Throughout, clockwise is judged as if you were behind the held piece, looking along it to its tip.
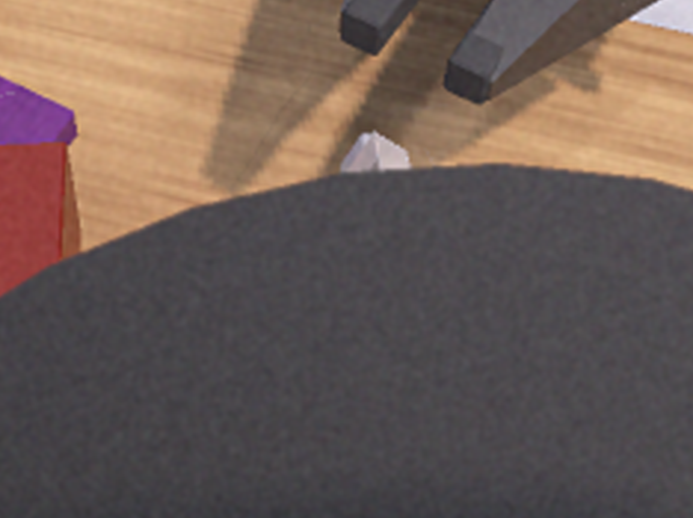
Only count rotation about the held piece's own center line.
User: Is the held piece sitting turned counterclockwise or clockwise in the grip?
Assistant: clockwise
